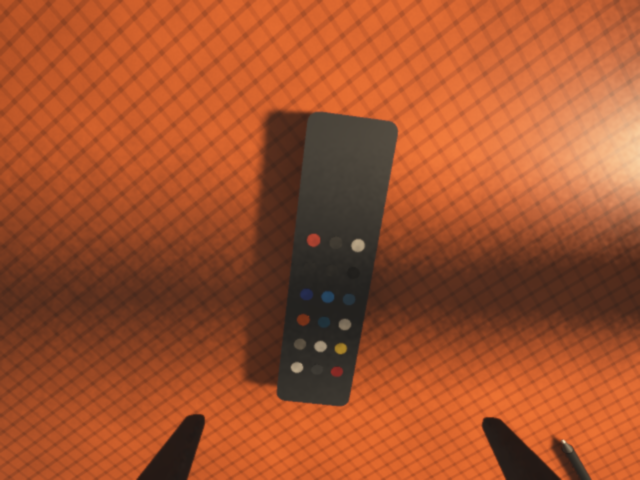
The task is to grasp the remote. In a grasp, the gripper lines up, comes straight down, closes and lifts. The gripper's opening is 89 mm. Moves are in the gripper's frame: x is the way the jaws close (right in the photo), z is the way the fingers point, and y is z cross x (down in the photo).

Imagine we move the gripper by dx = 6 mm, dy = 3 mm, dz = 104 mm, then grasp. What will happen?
It's held firmly, and lifts cleanly.

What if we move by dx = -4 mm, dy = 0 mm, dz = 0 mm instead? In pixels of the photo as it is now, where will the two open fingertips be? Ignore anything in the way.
[191, 419] and [469, 422]

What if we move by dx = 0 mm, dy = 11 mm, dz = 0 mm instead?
[207, 446] and [477, 449]

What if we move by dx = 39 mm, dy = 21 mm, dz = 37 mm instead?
[323, 396] and [528, 398]

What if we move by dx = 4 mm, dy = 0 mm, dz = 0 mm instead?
[217, 420] and [493, 422]

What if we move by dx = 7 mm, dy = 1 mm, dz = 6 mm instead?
[229, 410] and [493, 412]

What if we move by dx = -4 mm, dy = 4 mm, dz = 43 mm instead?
[224, 353] and [430, 356]

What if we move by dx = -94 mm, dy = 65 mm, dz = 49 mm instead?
[52, 450] and [233, 452]

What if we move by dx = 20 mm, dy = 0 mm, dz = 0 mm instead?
[268, 420] and [544, 423]
